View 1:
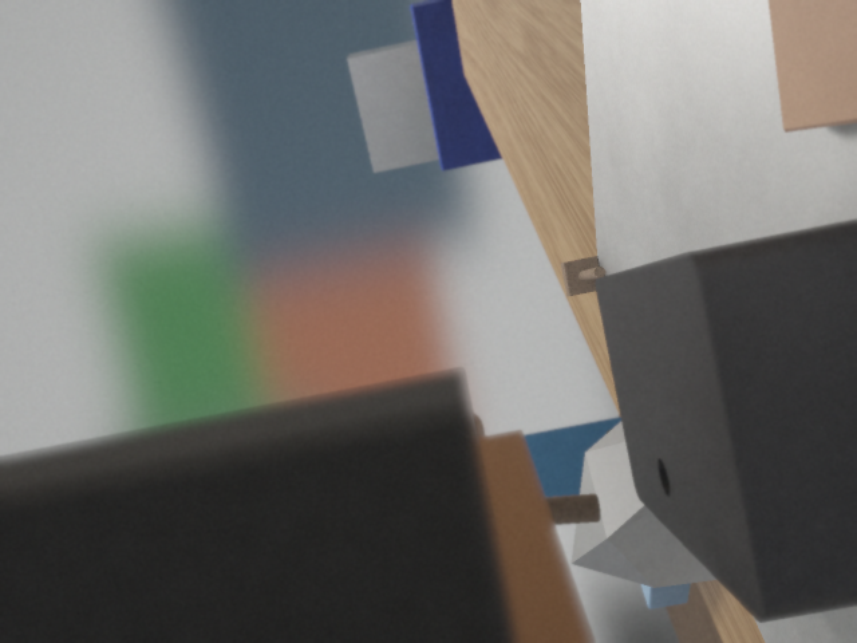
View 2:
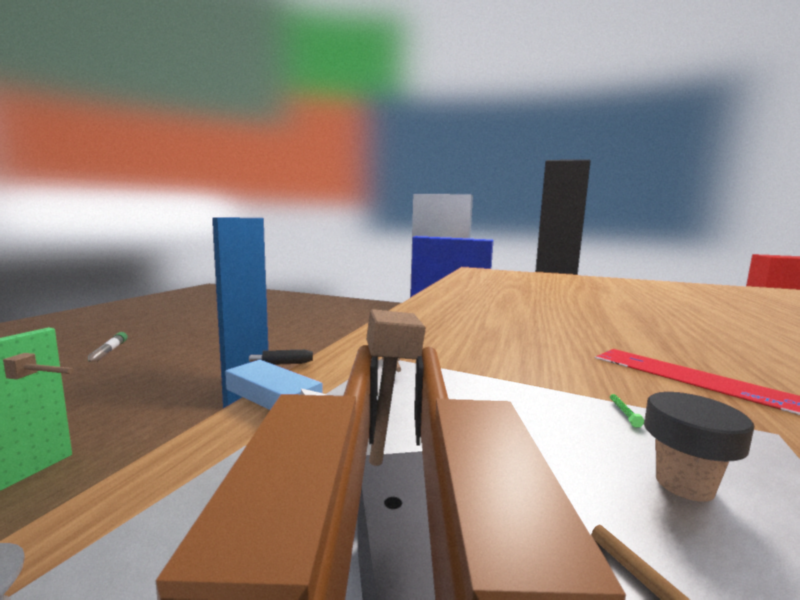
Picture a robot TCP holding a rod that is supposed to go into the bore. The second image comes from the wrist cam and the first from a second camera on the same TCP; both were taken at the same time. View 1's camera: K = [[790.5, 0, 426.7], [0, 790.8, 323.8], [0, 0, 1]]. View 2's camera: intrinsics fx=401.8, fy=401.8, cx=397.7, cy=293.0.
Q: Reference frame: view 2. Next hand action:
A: Tilt the rod's rear end 7 deg left, pivoting on its tip. Move the rod 5.9 mm right and 6.9 mm towards the camera. Then guide it straight in.
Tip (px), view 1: (598, 507)
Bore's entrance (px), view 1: (664, 477)
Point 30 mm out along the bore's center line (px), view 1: (467, 513)
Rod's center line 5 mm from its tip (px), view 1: (566, 509)
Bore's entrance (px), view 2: (393, 502)
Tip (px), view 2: (375, 462)
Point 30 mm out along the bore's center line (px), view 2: (395, 415)
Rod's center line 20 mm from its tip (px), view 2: (383, 406)
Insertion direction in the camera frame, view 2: [-0.03, 0.98, 0.19]
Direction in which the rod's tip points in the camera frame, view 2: [-0.14, 0.97, 0.18]
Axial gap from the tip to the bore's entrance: 9.6 mm
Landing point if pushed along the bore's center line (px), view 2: (375, 488)
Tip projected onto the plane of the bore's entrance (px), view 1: (657, 496)
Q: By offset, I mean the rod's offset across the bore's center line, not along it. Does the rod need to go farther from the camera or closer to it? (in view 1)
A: Closer to the camera, by 8.7 mm.
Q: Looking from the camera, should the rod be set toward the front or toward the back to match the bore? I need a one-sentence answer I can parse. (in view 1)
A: It should be set toward the front.
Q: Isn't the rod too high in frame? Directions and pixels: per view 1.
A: No
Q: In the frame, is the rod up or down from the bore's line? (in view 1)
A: It's down from the line in the frame.
